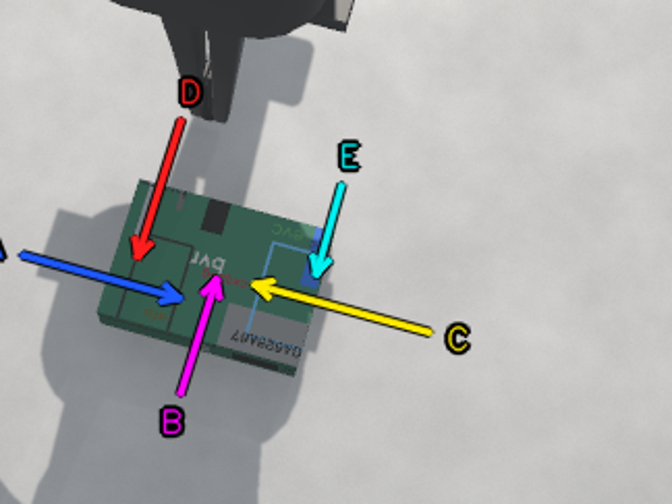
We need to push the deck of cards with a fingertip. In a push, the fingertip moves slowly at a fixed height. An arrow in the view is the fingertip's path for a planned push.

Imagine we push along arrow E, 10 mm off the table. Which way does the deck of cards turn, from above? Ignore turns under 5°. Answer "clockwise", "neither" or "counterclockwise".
clockwise
